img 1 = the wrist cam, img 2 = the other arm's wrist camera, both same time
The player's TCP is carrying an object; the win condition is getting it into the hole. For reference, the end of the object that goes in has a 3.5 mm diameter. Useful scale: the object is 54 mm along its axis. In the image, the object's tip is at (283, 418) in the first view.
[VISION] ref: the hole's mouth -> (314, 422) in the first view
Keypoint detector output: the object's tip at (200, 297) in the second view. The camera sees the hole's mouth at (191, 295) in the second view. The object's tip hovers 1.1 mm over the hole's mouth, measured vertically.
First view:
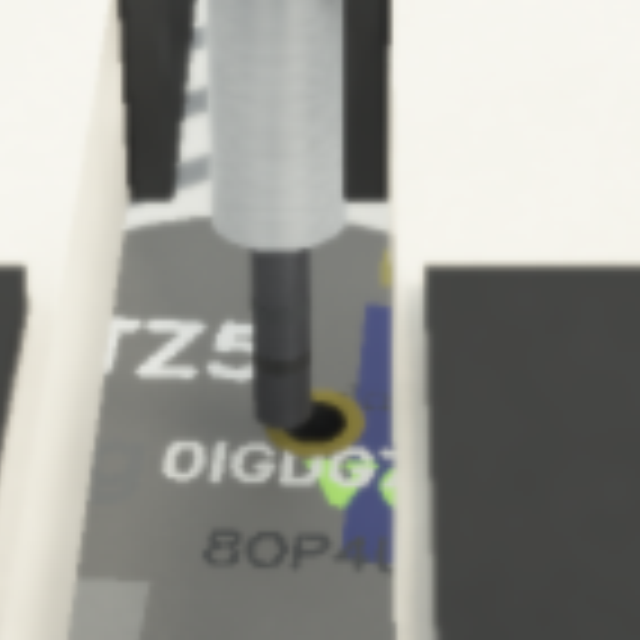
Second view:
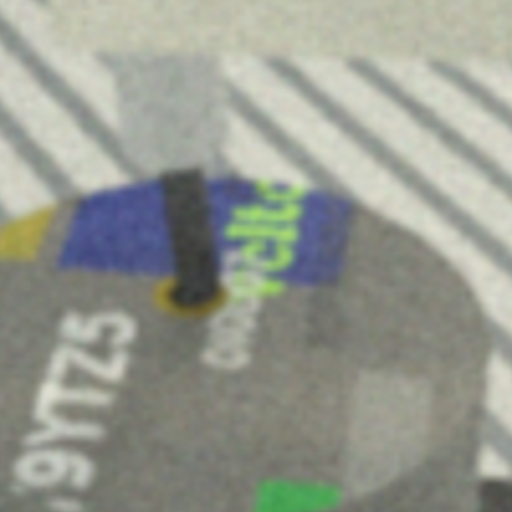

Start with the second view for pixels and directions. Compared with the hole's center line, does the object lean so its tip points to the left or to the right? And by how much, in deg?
6° right

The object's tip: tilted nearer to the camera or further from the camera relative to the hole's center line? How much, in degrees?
1° nearer

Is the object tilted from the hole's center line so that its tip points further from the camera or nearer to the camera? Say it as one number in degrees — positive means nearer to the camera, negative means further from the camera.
1

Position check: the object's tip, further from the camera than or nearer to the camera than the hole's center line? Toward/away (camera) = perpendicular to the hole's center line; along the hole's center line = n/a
nearer

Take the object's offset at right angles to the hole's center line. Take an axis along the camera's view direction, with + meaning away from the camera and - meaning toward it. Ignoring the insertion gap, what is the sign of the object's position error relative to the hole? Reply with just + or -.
-

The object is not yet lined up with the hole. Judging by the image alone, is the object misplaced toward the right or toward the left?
Toward the right

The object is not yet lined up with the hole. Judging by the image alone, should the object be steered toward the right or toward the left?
Toward the left

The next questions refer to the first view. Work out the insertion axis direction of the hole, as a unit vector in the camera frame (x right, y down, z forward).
[0.00, 0.88, 0.47]

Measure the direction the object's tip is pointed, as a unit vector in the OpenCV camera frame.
[0.00, 0.93, 0.37]

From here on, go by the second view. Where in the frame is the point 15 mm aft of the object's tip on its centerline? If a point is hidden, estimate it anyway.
(175, 129)

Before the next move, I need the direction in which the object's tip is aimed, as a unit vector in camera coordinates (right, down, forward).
[0.10, 0.81, 0.58]

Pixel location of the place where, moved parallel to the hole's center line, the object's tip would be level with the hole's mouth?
(201, 309)

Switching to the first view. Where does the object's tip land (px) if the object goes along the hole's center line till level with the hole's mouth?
(283, 433)

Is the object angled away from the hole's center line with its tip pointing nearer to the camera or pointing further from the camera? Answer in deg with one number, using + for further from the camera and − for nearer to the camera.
-6
